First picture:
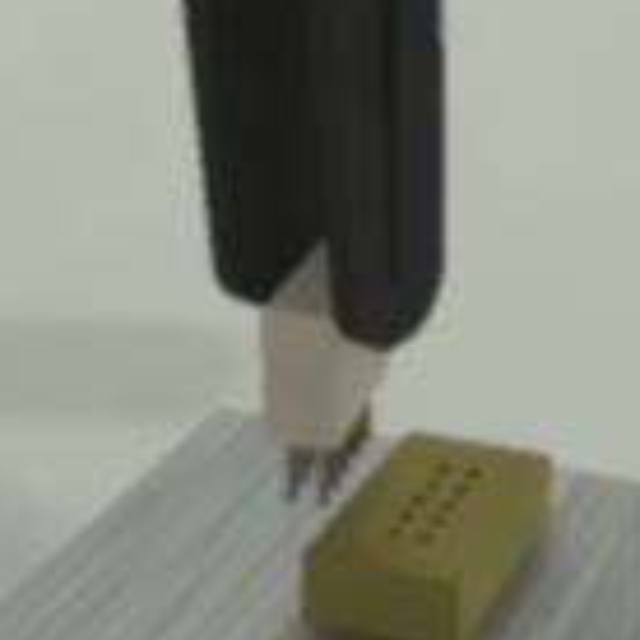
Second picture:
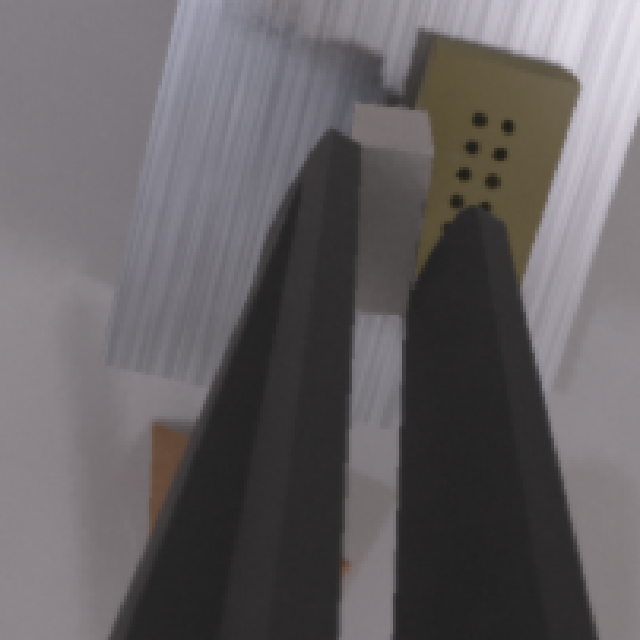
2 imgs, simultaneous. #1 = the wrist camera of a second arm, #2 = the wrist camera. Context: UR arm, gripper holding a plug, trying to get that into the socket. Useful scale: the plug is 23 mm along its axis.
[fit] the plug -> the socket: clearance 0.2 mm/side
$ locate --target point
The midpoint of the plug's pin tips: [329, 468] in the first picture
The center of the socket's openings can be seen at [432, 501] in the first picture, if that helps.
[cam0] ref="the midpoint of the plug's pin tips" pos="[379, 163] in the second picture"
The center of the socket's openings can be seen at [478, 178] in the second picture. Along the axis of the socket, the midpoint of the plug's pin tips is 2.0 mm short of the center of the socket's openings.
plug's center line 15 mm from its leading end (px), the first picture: [328, 344]
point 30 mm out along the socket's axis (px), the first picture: [434, 244]
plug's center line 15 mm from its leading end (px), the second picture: [380, 206]
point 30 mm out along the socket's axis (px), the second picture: [500, 264]
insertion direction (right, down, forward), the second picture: [-0.02, -0.27, 0.96]
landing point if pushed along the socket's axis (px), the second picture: [378, 159]
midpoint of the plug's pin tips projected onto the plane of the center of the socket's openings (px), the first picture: [329, 484]
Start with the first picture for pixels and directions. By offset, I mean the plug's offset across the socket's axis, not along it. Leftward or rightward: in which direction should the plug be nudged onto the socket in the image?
Rightward
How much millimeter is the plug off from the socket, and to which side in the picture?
11 mm to the left
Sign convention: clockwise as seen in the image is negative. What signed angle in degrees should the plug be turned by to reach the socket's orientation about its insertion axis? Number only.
-6.4
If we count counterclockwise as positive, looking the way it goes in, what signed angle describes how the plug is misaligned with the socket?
6.4°
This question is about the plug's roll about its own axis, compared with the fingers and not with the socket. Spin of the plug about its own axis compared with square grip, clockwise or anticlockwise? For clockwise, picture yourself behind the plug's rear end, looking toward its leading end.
anticlockwise
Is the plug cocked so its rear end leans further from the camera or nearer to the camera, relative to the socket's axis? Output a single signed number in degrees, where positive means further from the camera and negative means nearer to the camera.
-2.0
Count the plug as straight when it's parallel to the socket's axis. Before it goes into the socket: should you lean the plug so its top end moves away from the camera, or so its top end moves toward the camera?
away
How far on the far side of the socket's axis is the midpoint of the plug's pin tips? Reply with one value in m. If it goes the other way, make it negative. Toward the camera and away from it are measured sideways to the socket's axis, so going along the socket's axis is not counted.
0.004
